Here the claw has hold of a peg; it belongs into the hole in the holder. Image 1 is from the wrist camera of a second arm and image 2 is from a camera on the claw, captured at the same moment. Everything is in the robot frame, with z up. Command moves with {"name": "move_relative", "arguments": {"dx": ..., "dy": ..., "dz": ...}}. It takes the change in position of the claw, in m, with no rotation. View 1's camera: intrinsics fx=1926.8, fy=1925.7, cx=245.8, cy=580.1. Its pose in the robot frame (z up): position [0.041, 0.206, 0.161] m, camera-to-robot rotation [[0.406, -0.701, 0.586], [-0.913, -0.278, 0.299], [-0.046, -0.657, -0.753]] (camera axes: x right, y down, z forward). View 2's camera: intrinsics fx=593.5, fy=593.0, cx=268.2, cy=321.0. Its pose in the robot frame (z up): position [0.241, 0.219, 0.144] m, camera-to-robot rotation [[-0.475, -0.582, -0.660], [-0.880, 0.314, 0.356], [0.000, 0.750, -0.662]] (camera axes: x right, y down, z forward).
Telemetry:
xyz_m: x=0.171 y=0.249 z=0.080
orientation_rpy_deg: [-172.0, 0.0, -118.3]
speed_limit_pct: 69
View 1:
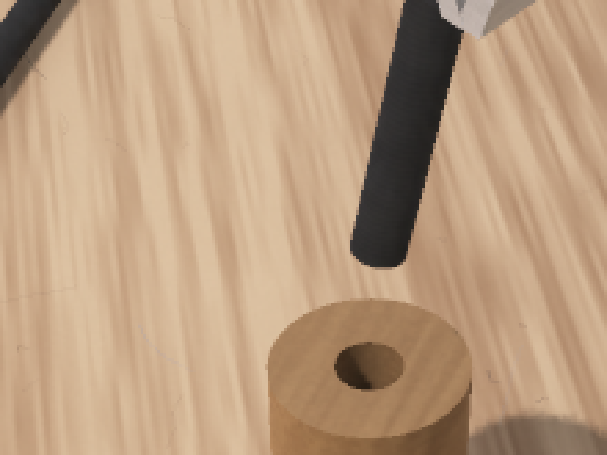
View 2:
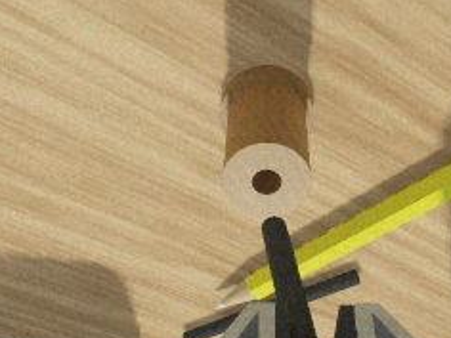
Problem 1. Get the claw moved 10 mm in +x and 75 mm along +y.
{"name": "move_relative", "arguments": {"dx": 0.010, "dy": 0.075, "dz": 0.000}}

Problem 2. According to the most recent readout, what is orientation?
[-172.0, 0.0, -118.3]
